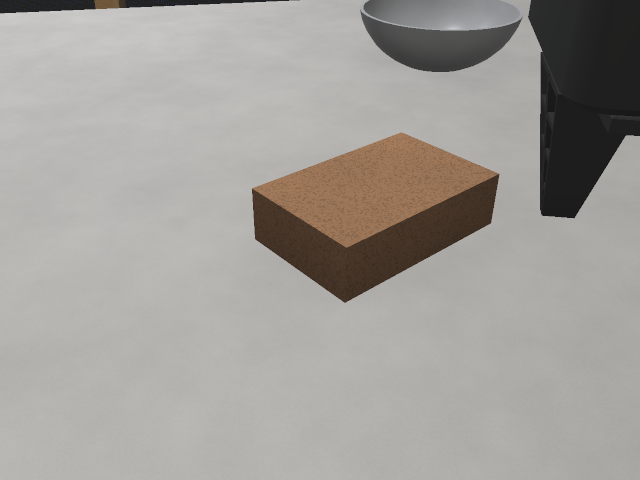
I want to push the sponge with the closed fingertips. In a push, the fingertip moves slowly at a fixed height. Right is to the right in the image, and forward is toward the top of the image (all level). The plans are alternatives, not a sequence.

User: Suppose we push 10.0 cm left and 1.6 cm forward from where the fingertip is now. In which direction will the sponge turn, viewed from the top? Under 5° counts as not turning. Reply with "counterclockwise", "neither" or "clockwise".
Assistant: clockwise

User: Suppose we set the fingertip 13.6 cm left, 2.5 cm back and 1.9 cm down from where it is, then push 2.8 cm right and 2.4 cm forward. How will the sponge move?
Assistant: It slides along with almost no turn.

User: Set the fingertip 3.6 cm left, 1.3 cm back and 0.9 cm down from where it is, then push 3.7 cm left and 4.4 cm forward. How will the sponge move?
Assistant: It slides, and turns counterclockwise by about 30° (seen from above).
